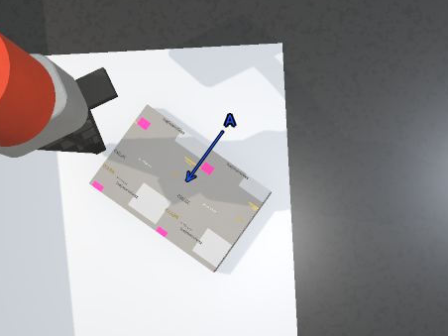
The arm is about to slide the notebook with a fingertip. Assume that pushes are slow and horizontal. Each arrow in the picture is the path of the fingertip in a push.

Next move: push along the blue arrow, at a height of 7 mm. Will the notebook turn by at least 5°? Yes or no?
No
